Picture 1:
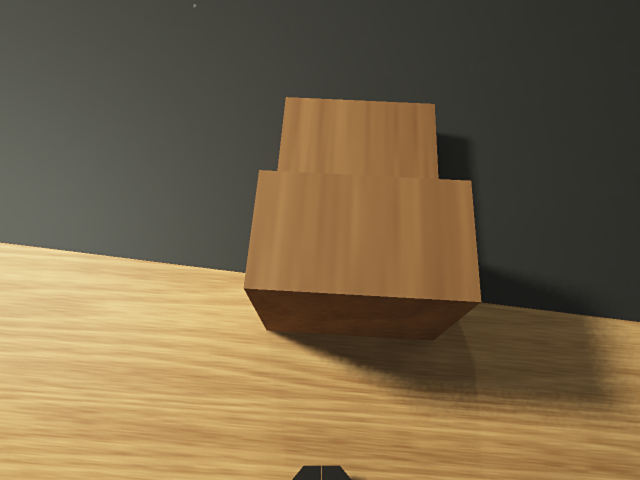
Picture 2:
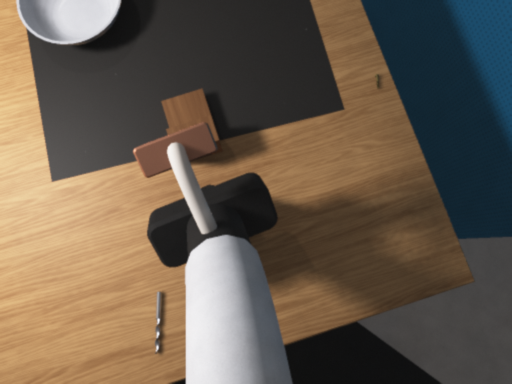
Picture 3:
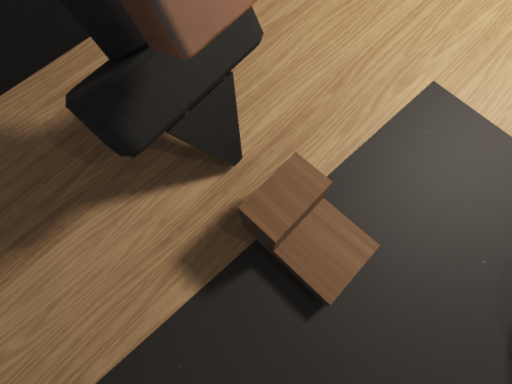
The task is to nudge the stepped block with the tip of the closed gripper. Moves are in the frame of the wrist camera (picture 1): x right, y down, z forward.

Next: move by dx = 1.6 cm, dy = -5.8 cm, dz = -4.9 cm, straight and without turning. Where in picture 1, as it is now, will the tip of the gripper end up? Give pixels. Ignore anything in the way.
(415, 283)

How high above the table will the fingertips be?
7.3 cm

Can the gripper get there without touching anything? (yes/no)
yes
